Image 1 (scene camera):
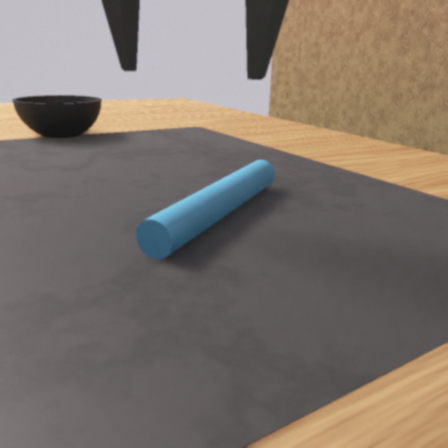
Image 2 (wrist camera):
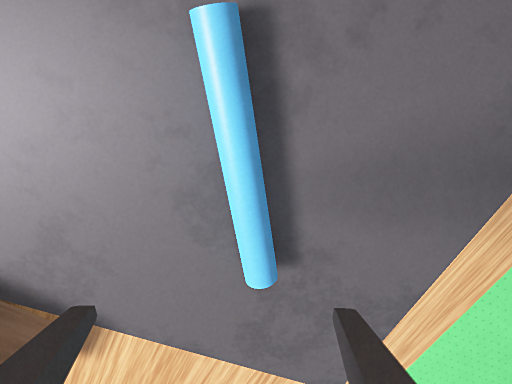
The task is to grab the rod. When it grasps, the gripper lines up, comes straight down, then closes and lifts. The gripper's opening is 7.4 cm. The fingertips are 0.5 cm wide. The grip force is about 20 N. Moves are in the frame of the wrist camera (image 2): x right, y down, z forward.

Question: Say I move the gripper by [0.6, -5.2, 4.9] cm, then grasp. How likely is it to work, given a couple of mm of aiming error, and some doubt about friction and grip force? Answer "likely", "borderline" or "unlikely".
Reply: borderline
